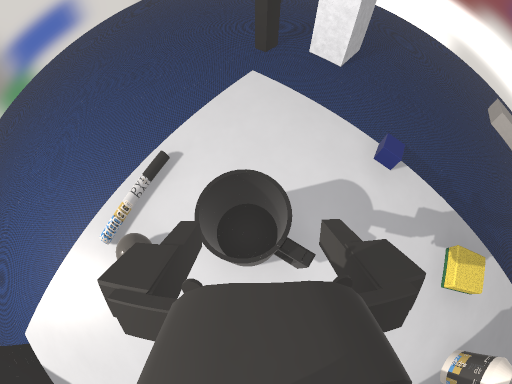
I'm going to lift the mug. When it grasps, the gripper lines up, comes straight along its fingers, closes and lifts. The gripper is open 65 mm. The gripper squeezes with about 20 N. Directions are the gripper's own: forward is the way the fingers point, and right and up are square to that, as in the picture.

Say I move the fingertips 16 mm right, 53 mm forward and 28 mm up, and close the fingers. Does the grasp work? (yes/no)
no

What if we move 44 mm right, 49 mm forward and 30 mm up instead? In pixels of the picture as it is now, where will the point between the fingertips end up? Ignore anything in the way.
(317, 167)

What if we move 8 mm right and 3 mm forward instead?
(275, 231)
